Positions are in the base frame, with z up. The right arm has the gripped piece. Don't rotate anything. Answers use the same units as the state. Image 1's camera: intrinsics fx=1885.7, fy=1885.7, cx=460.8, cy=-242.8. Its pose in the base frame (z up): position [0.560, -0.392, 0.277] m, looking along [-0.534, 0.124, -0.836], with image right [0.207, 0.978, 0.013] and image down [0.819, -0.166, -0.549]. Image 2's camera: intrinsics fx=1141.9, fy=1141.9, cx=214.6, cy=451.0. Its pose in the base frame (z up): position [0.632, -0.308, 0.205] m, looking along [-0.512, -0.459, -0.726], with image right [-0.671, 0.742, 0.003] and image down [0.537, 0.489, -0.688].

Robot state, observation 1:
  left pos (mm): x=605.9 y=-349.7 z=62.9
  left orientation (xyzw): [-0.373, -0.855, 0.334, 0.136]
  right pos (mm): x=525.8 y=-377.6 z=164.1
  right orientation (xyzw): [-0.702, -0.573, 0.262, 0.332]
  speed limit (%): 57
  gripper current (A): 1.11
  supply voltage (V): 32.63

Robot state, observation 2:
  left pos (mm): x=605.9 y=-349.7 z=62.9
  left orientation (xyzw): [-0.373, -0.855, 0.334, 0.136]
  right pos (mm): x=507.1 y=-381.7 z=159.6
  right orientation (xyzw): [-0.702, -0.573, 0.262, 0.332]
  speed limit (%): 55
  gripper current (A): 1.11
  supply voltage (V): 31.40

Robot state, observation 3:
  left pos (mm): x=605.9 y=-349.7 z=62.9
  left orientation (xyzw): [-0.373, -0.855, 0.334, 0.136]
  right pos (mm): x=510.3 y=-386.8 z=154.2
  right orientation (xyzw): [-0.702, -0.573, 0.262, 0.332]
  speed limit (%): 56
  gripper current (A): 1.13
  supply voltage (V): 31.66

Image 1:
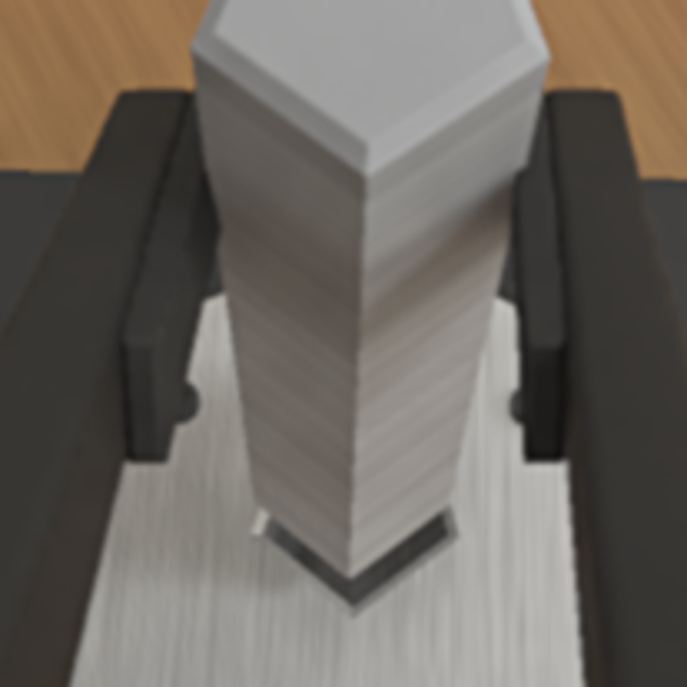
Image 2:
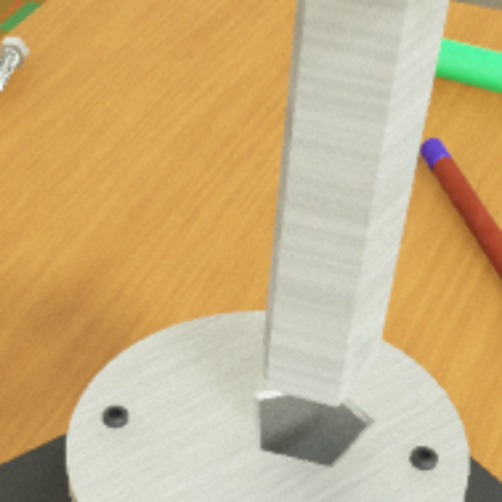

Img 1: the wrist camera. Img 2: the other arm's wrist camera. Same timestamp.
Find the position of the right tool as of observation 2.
x=507.1 y=-381.7 z=159.6
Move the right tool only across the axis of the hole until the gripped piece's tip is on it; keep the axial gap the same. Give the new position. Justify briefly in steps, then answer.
Now at x=510.3 y=-386.8 z=154.2
Move by x=0.1 y=0.0 z=0.0
x: 510.3 + 0.1 = 510.4
y: -386.8 + 0.0 = -386.8
z: 154.2 + 0.0 = 154.2
Answer: x=510.4 y=-386.8 z=154.2
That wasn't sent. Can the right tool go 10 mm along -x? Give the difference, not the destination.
x=-10.0 y=0.0 z=0.0
